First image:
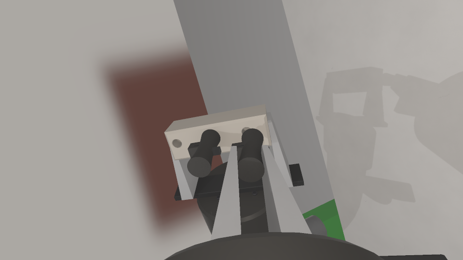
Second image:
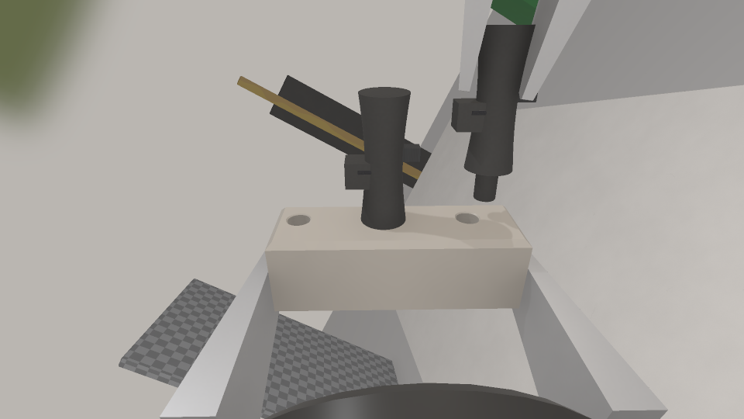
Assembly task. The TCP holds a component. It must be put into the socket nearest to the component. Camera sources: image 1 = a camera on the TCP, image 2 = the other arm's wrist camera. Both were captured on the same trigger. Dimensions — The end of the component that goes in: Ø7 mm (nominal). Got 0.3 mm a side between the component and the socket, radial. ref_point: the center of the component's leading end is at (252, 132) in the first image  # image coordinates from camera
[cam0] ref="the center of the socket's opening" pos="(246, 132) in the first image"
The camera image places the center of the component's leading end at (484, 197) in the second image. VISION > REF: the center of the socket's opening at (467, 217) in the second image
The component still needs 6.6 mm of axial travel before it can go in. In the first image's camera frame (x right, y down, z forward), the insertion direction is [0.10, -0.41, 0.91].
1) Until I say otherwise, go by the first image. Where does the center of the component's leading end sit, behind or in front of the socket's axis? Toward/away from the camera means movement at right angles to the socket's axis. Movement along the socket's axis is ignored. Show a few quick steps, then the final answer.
The first image: tip at (252, 132), socket at (246, 132)
The second image: tip at (484, 197), socket at (467, 217)
Let g be the gap along the axis, d the offset away from the first image's camera, and s the offset to the right in the first image
s ≈ 4.5 mm
In the first image it looks 0.1 mm out along the axis: 0.42 g + 0.91 d - 0.03 s = 0.1
In the second image it looks 7.1 mm out along the axis: 0.88 g - 0.48 d + 0.01 s = 7.1
Solving: g = 6.5 mm, d = -2.7 mm
=> In front

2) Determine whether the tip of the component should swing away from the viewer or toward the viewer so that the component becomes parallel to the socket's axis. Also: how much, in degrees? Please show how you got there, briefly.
If it were straight, the component would be seen about 25° from end-on
It's seen about 22° from end-on
Its tail end leans 25 - 22 = 3° toward the viewer, so its tip points away from the viewer
=> Toward, 3 degrees
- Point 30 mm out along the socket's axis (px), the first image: (244, 151)
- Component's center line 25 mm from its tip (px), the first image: (251, 148)
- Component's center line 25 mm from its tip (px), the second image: (493, 121)
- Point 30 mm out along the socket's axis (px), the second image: (478, 129)
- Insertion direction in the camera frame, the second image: [0.01, 0.88, 0.47]
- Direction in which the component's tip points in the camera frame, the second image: [0.01, 0.90, 0.43]
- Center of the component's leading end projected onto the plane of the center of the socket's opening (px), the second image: (481, 215)
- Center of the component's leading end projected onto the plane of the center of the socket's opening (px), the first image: (253, 129)

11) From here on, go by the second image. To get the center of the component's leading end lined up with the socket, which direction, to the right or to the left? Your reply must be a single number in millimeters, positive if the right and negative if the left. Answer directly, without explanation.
-4.4

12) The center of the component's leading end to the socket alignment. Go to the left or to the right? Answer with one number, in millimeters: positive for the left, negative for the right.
+4.4
